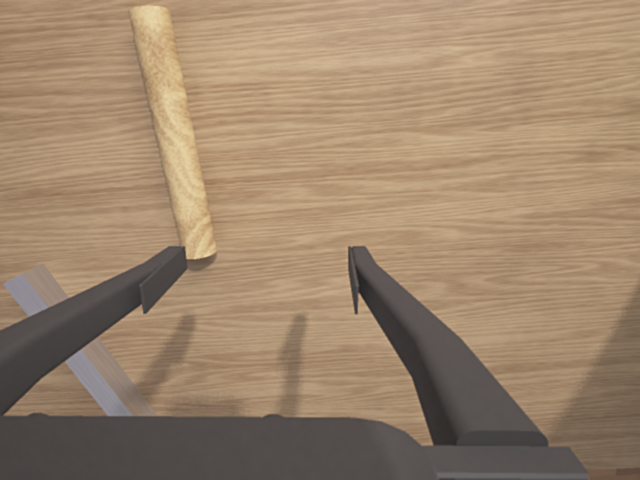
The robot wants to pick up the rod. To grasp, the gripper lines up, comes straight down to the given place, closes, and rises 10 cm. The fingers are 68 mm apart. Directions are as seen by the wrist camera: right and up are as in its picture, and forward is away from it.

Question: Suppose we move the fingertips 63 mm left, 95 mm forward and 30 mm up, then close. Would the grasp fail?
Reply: No.

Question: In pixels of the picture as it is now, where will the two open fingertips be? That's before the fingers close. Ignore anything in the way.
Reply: (140, 205) and (242, 205)

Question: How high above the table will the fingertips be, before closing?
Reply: 8 mm
